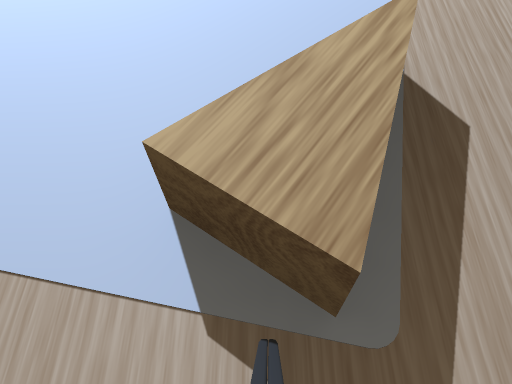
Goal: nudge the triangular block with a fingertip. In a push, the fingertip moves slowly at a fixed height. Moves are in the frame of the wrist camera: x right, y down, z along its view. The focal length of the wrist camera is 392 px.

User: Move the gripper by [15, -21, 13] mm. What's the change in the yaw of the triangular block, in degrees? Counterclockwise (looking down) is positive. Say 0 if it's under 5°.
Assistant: 6

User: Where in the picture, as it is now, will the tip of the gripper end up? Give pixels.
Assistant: [316, 260]

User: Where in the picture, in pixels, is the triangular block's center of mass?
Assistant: [311, 147]
